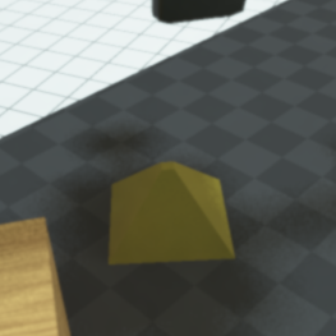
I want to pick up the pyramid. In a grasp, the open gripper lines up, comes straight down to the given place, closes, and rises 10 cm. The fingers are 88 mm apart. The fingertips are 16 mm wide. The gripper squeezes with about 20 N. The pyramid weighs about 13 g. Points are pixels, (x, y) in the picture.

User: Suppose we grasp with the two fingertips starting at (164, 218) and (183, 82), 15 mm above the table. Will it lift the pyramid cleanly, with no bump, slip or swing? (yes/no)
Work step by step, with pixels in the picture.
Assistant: Way in: clear.
The fingers overlap it by 9 mm from their tips.
They meet a corner or a slope.
That's too steep for friction to hold.
Answer: no
